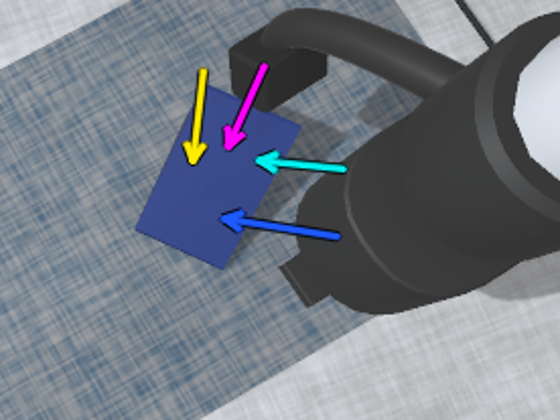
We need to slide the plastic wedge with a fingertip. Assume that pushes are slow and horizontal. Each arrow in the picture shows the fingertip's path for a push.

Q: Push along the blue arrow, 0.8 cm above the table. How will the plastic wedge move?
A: It slides, and turns clockwise by about 30° (seen from above).
